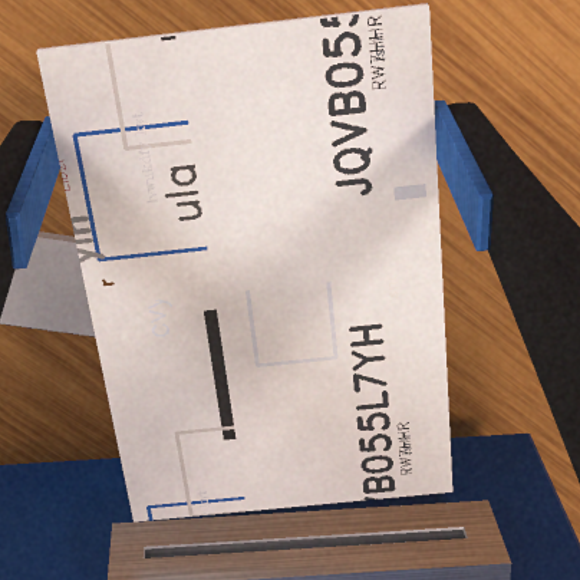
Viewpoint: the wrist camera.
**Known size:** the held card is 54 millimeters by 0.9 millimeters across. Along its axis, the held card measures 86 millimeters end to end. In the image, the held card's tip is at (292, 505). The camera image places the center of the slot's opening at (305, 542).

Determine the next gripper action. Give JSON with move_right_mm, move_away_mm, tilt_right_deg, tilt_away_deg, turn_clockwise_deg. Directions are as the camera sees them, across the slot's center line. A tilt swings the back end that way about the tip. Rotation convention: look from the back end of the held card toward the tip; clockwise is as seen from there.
{"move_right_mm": 2.1, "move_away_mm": 0.4, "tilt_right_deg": 4, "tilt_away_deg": 1, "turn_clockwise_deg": -2}
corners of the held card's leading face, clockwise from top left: (142, 518), (443, 489), (444, 493), (141, 522)
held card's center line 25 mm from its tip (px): (276, 386)
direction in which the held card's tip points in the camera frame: [0.12, 0.91, 0.39]

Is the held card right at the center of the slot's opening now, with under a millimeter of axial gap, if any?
no
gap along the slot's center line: 8.5 mm
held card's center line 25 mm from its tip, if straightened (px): (288, 384)
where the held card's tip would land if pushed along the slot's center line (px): (293, 544)
